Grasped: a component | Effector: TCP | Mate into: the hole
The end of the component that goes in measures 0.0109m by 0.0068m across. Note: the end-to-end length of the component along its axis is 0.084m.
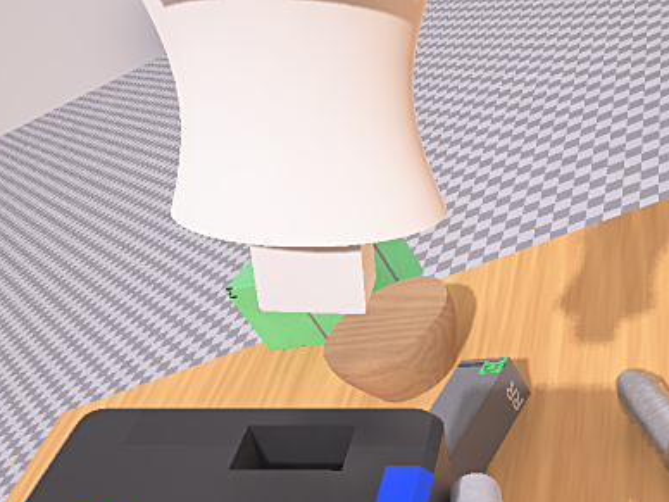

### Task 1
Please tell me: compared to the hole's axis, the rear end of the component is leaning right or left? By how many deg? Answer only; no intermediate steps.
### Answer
Right, 4°
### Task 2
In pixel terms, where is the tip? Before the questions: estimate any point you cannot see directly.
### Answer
(319, 296)
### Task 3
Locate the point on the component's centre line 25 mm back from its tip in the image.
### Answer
(292, 56)
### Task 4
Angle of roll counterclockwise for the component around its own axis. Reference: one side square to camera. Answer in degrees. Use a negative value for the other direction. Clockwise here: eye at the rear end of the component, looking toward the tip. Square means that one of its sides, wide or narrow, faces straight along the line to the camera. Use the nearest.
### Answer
-14
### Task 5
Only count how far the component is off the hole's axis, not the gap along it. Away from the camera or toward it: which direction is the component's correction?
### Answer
Toward the camera.
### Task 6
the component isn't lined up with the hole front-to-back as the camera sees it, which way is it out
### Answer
back, away from the camera
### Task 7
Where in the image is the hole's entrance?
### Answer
(293, 447)
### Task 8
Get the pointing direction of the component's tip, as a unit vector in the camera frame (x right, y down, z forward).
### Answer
[0.00, 0.81, 0.59]
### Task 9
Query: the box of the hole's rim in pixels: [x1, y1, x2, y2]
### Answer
[228, 425, 356, 470]
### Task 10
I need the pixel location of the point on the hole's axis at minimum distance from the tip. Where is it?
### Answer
(277, 376)
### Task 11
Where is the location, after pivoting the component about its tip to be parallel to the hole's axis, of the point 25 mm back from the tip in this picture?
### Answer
(272, 58)
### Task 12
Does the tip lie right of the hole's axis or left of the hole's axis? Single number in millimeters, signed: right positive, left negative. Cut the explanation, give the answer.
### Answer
5.6
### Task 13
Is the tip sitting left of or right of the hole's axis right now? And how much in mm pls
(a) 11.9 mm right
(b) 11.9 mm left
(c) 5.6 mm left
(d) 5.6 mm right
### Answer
d
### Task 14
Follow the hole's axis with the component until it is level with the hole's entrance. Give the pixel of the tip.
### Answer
(332, 364)
